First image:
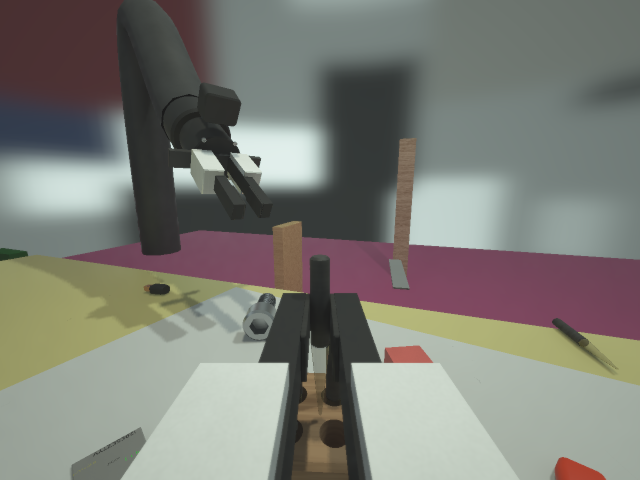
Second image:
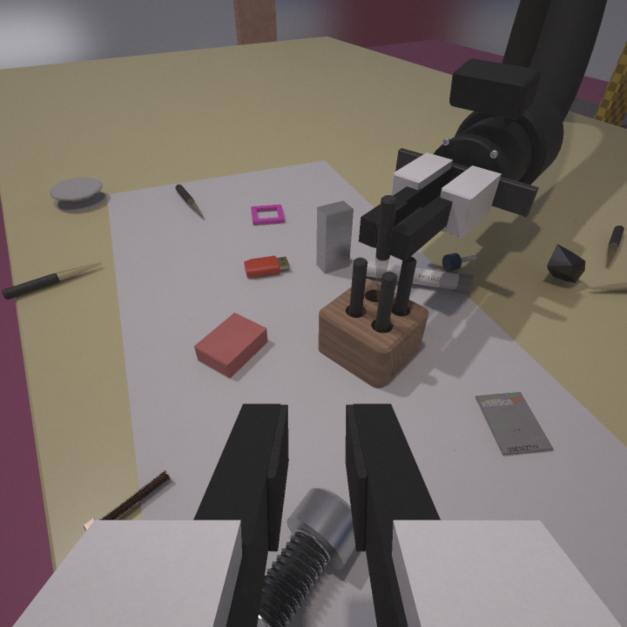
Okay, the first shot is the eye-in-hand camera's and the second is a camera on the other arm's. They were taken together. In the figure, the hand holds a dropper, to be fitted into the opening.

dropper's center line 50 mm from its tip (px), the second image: [385, 235]
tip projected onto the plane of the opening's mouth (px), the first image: [320, 420]
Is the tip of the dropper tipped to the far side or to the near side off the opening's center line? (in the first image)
near side
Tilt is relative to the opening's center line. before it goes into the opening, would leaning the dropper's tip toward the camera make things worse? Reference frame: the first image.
yes
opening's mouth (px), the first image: [334, 432]
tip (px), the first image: [320, 413]
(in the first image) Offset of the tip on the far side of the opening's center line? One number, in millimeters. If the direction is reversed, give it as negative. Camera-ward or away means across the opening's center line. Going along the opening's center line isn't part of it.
5.8
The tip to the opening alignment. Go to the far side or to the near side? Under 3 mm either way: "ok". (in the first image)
near side
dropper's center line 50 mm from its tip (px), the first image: [319, 309]
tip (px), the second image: [378, 299]
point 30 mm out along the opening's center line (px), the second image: [379, 258]
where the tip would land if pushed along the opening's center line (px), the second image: [377, 304]
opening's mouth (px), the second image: [374, 295]
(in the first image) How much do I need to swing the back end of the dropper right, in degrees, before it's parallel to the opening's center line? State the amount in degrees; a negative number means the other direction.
0
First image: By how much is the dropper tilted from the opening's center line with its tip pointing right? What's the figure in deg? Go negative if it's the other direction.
0
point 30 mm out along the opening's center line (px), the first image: [335, 372]
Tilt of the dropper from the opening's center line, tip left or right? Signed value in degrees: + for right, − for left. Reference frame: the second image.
1
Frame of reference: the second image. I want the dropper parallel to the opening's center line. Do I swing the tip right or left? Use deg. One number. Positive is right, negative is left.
-1
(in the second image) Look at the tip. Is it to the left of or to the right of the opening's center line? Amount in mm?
right, 2.6 mm
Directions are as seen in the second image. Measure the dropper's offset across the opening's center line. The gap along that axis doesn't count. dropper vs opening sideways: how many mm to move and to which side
2.6 mm, left
